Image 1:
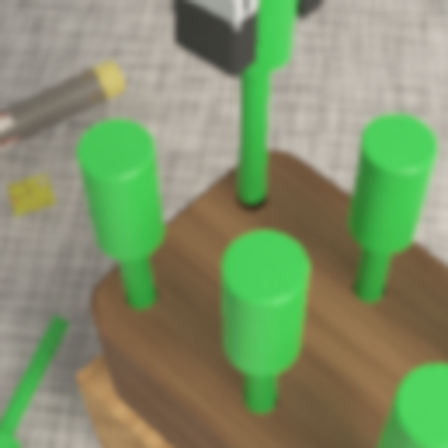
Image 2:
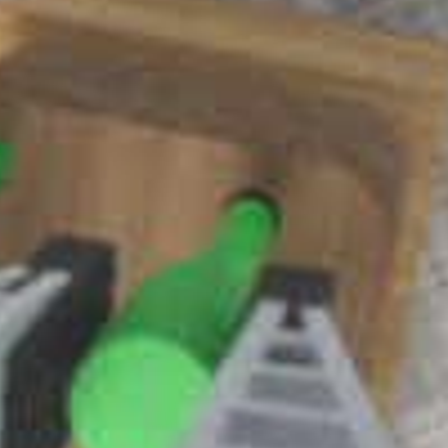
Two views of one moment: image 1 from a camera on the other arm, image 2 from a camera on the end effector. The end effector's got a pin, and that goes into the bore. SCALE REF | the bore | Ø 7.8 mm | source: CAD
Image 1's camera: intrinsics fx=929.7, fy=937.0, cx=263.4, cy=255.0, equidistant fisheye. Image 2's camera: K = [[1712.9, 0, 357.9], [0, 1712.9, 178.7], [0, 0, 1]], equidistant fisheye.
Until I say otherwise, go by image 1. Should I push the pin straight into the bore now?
Yes. It's lined up and straight, so guide it straight in.
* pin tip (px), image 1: [251, 191]
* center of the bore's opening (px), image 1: [250, 198]
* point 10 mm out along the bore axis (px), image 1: [251, 173]
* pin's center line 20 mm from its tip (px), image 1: [253, 138]
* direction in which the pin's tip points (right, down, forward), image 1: [-0.03, 0.56, 0.83]
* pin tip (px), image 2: [248, 223]
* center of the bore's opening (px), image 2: [250, 218]
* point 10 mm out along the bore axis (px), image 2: [238, 235]
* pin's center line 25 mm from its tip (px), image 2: [222, 270]
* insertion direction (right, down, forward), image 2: [0.08, -0.20, 0.98]
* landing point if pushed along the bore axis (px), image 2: [251, 218]
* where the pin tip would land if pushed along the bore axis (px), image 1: [251, 197]

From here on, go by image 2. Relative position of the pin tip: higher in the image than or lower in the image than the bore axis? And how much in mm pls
0.0 mm

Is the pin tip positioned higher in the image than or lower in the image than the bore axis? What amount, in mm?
0.0 mm
